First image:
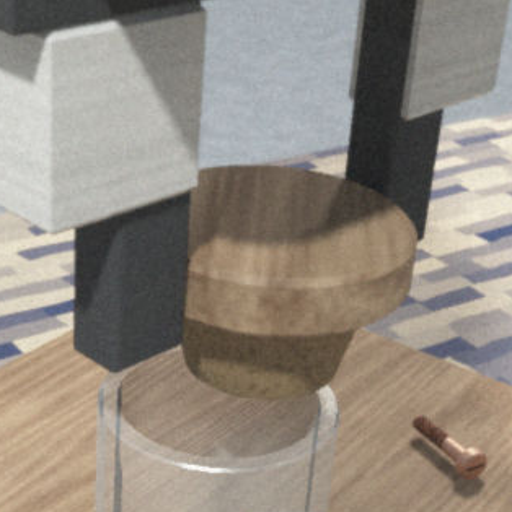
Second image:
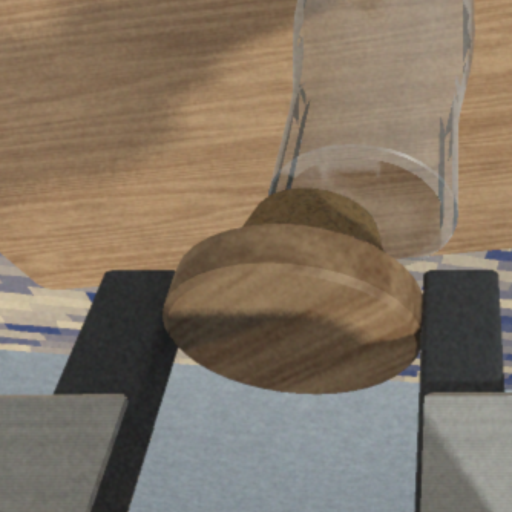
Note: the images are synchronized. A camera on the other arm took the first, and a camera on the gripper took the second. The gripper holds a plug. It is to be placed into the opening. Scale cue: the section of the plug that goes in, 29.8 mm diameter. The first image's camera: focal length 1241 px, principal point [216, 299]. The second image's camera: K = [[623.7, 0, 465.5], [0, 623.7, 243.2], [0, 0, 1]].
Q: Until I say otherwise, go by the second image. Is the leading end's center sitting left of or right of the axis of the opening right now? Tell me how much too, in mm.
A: Left, 8 mm
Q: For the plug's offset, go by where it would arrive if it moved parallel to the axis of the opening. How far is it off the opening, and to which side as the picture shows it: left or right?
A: 8 mm to the left
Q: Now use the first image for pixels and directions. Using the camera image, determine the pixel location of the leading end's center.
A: [260, 359]
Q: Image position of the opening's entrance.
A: [219, 399]
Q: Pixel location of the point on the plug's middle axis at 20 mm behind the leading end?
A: [271, 241]
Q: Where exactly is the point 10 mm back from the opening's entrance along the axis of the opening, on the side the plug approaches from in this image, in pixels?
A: [223, 341]
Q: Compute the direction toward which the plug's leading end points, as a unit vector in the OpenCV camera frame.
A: [-0.06, 0.88, 0.47]
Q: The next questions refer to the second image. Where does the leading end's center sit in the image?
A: [316, 230]
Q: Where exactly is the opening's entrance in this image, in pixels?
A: [364, 215]
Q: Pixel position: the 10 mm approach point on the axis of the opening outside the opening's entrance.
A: [359, 256]
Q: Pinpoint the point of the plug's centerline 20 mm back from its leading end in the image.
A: [299, 321]
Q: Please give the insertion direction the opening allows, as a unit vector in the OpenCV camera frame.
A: [-0.01, -0.78, 0.62]
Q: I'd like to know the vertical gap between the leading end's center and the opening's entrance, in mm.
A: 4 mm
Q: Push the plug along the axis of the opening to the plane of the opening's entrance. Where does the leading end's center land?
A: [318, 215]
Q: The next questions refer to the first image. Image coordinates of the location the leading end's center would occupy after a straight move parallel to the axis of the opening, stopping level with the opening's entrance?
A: [258, 379]
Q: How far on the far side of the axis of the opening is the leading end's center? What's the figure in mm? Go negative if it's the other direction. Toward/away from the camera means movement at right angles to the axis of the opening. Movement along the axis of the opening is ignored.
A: 7
